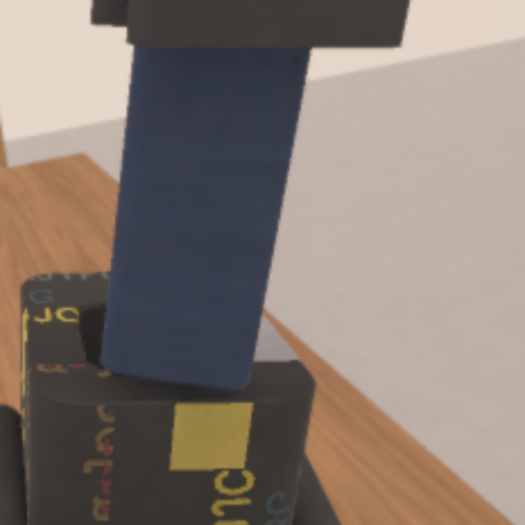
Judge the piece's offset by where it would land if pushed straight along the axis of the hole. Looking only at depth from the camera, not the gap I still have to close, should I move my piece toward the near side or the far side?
Toward the far side.

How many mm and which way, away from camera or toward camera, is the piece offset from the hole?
8.7 mm toward the camera.

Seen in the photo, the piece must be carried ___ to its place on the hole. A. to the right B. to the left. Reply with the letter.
B

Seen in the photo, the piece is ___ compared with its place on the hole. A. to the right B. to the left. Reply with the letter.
A

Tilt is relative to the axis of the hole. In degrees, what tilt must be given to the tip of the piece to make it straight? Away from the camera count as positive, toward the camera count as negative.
+2°

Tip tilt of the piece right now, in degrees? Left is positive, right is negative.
+3°

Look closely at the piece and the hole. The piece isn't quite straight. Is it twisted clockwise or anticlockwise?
clockwise

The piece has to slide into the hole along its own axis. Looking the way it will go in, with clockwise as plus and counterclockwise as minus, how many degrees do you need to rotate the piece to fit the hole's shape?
-12°
